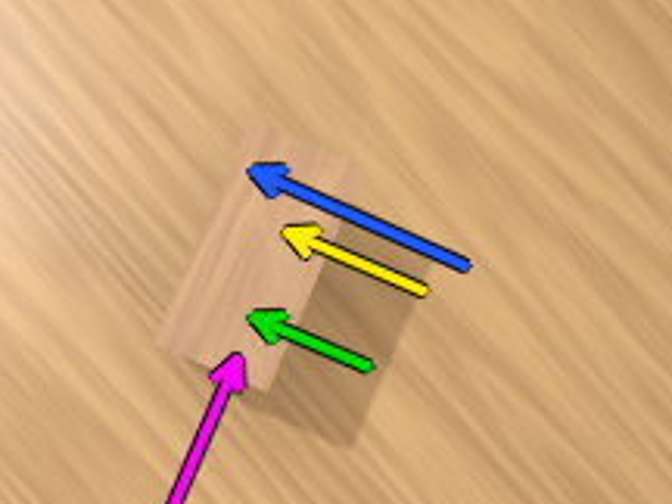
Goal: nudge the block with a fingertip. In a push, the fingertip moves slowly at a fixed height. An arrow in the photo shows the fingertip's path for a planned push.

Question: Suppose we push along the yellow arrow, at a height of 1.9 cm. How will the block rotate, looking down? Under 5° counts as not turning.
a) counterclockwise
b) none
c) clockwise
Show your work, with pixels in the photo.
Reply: The push goes from [422, 290] to [288, 232].
In the photo, it goes mostly left.
The center of mass is at [257, 264].
The push's line passes above the center of mass.
Pushing left, above the center of mass, turns it counterclockwise.
Answer: a
